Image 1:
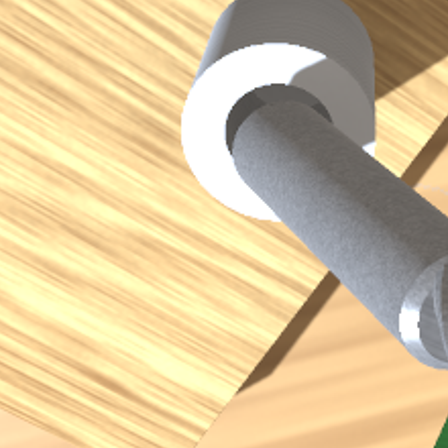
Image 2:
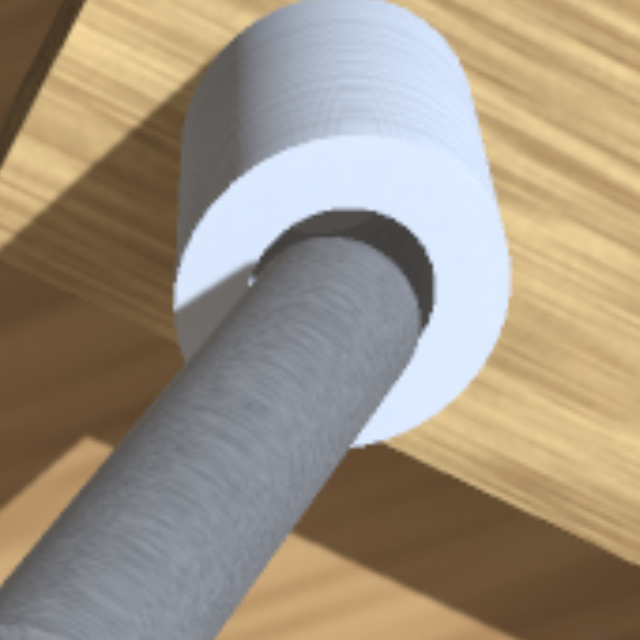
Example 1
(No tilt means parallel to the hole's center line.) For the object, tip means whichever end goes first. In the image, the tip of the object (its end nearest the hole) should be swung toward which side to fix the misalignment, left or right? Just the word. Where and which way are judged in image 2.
left
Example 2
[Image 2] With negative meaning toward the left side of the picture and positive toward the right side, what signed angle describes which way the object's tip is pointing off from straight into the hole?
+20.7°
